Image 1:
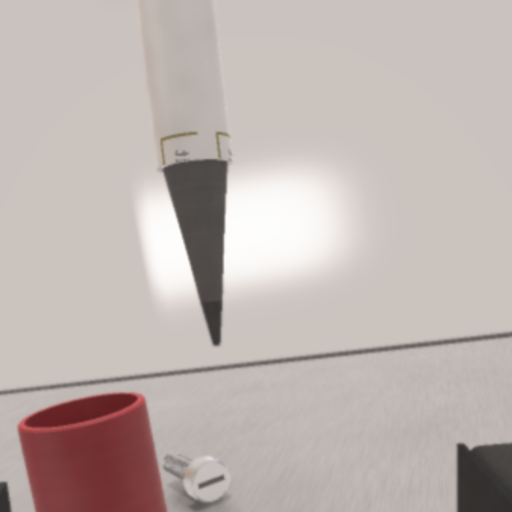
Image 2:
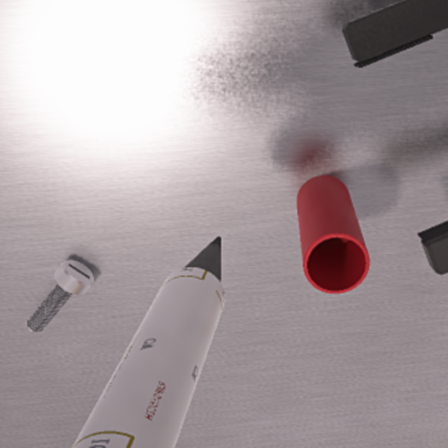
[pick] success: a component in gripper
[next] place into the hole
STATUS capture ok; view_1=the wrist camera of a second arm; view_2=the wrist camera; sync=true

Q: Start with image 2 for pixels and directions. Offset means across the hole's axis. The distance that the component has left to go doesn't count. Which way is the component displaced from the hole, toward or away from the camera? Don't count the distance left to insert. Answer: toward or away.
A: toward
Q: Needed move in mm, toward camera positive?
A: -12.5 mm
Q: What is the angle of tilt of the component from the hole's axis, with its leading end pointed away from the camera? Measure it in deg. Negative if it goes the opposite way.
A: 1
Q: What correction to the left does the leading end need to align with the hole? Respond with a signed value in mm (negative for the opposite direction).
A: -40.3
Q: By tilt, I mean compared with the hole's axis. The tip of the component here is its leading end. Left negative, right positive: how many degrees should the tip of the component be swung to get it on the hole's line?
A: -6°
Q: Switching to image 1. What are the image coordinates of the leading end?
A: (216, 345)
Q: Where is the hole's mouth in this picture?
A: (82, 409)
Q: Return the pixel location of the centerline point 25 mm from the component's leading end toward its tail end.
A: (204, 240)
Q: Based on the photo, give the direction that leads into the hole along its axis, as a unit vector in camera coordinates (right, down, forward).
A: [0.17, 0.98, 0.12]
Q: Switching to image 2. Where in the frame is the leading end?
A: (218, 238)
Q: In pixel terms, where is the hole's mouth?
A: (336, 264)
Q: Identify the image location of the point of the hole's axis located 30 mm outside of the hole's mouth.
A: (345, 306)
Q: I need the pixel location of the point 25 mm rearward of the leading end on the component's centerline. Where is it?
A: (204, 270)
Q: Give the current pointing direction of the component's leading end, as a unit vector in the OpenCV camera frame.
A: [0.00, -0.33, 0.94]
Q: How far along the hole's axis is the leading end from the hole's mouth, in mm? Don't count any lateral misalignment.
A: 2.1 mm
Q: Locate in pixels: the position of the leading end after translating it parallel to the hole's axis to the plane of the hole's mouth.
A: (219, 236)
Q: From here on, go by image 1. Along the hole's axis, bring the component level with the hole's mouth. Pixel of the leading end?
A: (218, 354)
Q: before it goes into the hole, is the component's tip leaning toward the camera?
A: yes
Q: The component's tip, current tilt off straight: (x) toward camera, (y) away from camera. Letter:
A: x
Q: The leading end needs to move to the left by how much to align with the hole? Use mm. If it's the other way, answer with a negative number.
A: 29.8
